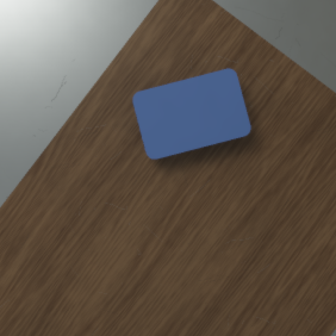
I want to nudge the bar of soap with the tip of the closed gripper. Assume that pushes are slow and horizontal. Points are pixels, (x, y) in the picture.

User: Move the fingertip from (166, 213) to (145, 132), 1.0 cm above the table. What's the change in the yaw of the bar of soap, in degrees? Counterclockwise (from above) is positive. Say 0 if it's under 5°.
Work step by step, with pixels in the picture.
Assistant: In the picture, it goes mostly up.
The center of mass is at (189, 113).
The push's line passes left of the center of mass.
Pushing up, left of the center of mass, turns it clockwise.
Answer: -35
